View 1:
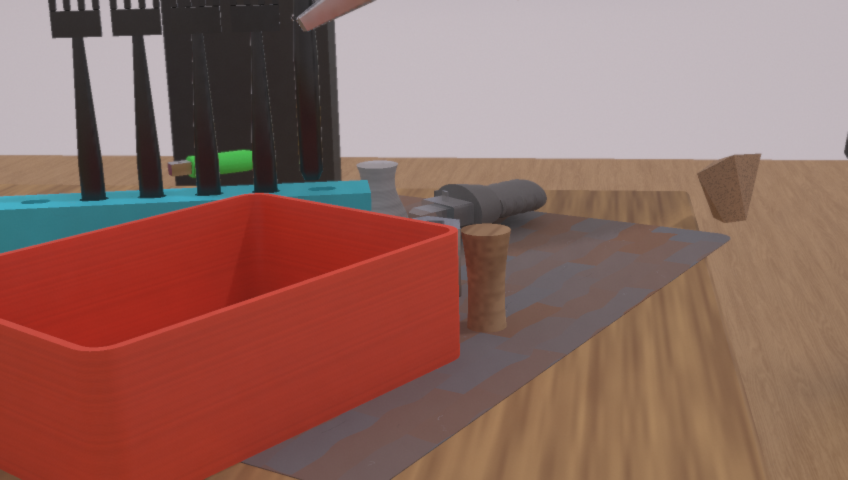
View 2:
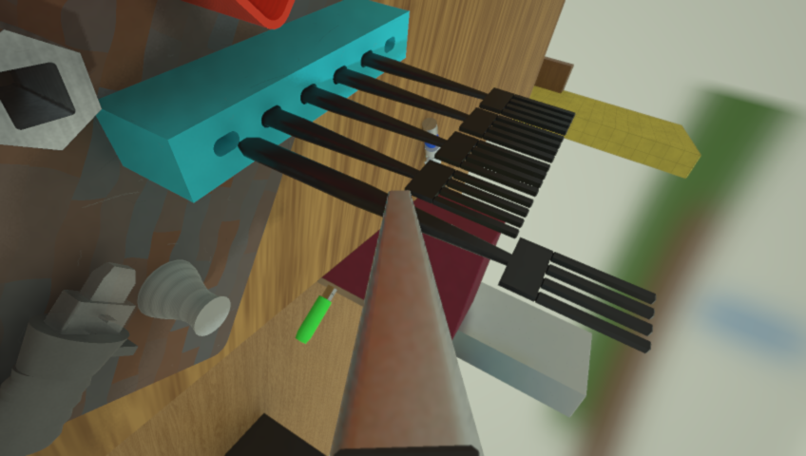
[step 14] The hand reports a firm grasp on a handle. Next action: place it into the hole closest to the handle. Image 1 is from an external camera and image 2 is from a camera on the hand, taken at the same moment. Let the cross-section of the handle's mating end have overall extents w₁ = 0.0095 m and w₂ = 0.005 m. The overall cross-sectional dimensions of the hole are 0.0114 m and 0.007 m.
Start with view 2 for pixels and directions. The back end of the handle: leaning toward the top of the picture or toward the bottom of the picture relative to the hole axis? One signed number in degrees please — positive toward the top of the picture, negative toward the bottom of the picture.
0
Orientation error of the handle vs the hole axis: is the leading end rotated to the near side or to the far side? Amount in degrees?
0°
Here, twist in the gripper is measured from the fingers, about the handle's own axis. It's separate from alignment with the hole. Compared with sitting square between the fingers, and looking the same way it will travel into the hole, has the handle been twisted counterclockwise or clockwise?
clockwise
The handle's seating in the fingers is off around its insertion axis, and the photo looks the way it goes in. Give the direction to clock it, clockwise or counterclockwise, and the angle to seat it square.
counterclockwise, 9°
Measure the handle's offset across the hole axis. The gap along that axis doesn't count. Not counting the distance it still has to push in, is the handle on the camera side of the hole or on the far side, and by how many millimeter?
On the far side, 3.0 mm.
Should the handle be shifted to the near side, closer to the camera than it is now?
Yes
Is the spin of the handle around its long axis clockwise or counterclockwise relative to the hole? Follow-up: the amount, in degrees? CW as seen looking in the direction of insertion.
Counterclockwise, 1°
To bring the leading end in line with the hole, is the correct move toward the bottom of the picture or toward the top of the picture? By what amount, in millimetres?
Down, 2.7 mm
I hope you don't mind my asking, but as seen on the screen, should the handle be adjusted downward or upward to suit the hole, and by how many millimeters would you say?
Downward, 2.7 mm
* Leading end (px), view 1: [311, 179]
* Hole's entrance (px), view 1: [322, 188]
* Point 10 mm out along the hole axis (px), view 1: [321, 164]
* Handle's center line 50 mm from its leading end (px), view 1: [305, 54]
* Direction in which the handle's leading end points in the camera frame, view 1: [0.02, 0.96, 0.26]
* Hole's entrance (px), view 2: [226, 143]
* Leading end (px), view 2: [243, 143]
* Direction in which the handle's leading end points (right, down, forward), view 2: [-0.87, -0.40, 0.29]
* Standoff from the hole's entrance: 3.8 mm
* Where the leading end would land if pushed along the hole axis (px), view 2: [235, 139]
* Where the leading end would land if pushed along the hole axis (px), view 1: [312, 189]
